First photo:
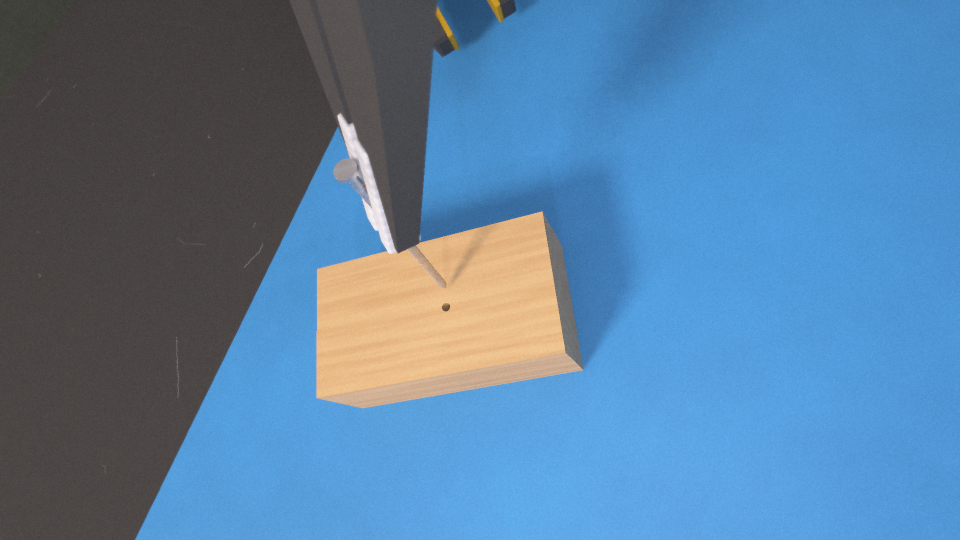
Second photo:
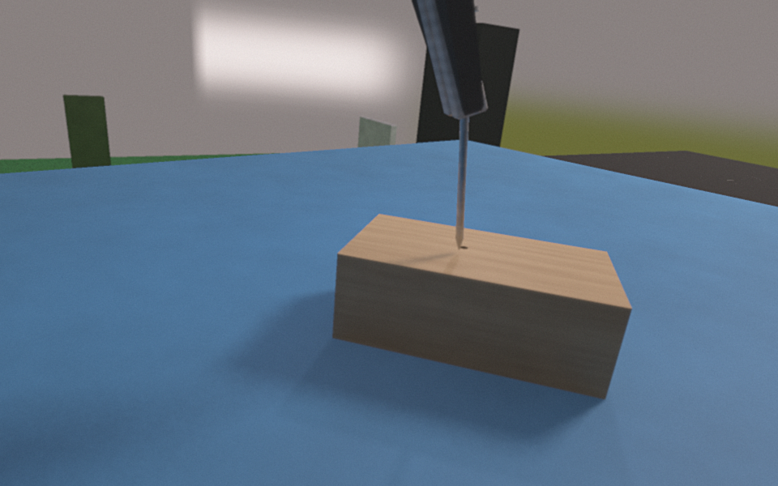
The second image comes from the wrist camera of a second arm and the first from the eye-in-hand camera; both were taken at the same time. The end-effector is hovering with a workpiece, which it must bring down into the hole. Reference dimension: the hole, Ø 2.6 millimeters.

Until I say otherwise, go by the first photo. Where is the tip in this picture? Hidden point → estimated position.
[446, 287]

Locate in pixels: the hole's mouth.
[446, 307]

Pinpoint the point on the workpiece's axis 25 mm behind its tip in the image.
[416, 253]

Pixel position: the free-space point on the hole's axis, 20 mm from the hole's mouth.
[416, 286]

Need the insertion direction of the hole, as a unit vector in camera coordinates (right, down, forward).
[0.34, 0.33, 0.88]

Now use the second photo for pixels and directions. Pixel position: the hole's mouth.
[463, 247]

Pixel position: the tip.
[458, 249]

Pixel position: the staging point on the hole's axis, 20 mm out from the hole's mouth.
[473, 183]

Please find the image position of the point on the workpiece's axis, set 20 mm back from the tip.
[461, 183]

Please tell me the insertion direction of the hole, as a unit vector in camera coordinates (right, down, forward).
[-0.09, 0.93, 0.35]

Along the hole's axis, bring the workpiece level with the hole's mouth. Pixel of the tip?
[458, 253]

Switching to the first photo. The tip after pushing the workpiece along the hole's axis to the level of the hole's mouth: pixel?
[447, 289]

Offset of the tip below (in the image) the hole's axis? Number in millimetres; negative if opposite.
-5.6

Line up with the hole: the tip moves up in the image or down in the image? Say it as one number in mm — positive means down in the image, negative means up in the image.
5.6

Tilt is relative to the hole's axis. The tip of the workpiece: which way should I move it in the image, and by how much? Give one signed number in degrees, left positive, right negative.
-5°

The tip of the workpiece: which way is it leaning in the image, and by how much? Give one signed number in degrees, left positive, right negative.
5°

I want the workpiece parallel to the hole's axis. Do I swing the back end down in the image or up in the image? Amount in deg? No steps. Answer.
Down, 3°

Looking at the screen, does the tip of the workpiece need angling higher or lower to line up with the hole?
Higher
